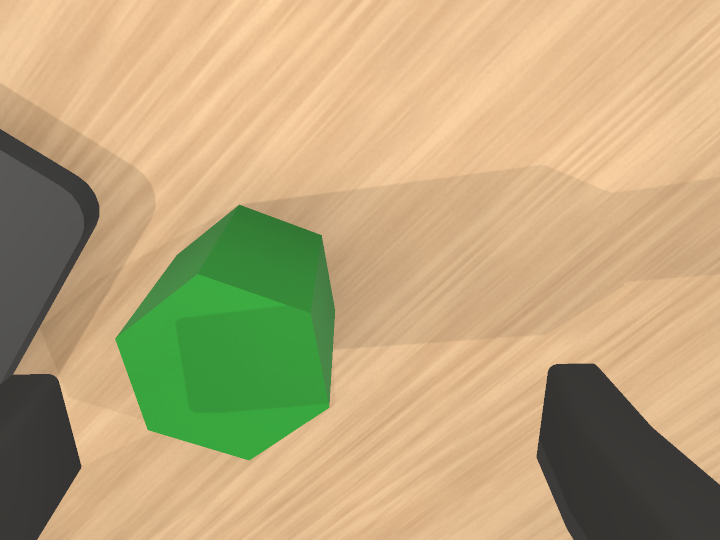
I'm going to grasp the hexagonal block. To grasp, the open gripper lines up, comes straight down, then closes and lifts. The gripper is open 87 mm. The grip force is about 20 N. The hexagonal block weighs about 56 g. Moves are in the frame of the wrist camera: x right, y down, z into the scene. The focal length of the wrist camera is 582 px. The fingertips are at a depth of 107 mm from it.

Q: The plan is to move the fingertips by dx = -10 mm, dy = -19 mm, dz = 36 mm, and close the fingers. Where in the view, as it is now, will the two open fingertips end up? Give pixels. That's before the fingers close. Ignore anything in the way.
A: (101, 309) and (455, 302)

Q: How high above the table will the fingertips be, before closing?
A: 19 mm

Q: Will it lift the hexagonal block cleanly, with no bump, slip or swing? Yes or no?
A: Yes

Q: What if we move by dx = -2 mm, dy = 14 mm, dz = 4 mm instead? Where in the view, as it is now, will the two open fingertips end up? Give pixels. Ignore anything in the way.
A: (71, 491) and (525, 482)

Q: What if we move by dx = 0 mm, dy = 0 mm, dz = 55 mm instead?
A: (168, 372) and (480, 366)
